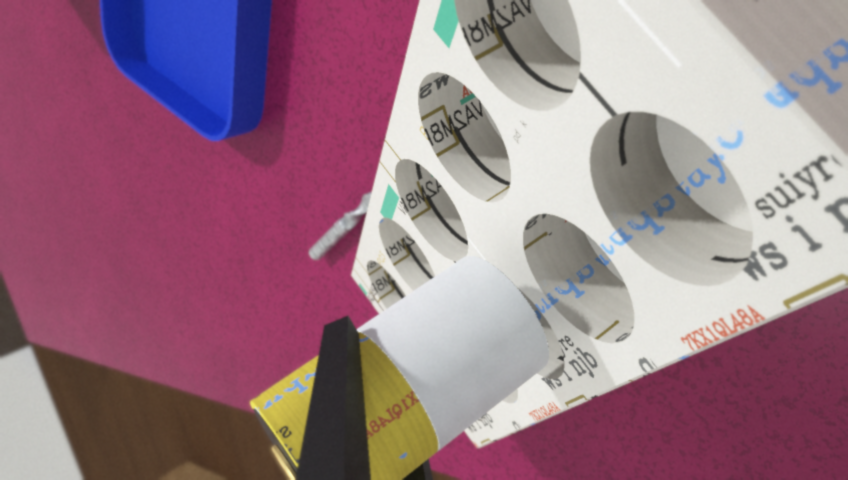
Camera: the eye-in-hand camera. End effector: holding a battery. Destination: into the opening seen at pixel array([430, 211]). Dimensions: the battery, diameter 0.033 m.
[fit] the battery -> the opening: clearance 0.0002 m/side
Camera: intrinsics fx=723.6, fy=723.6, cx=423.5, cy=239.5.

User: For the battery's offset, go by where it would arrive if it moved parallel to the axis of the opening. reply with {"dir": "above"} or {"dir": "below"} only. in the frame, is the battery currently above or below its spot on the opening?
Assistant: {"dir": "below"}

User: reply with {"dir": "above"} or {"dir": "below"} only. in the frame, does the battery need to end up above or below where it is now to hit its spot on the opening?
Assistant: {"dir": "above"}

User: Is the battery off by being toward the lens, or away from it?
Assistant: Toward the lens, 24.2 mm.

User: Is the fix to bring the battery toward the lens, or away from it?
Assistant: Away from the lens, 24.2 mm.
